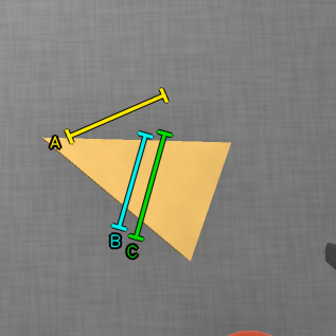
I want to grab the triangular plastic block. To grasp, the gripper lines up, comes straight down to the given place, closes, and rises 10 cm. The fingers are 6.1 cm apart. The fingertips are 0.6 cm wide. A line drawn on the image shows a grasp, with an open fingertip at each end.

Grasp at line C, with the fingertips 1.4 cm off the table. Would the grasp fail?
No
